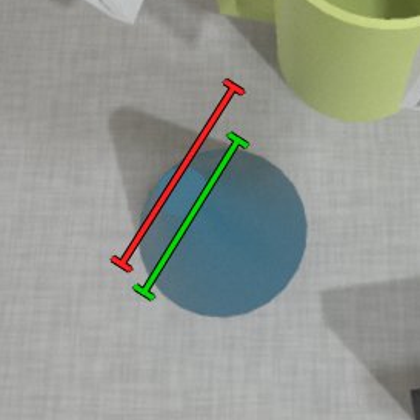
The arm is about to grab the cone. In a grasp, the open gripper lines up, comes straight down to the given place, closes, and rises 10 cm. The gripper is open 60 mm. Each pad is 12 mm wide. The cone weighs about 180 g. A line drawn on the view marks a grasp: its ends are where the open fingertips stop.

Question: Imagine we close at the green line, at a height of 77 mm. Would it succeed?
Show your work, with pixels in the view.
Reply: Open fingertips: (143, 292) and (237, 140)
Way in: clear.
The fingers overlap it by 21 mm from their tips.
Width at the pads: 28 mm
Once gripped, the pads press on it about 20° from head-on.
Weight: about 180 g
Center of mass: (214, 221), 1 mm horizontally from the middle of where it's gripped
The pads can hold that.
Answer: Yes
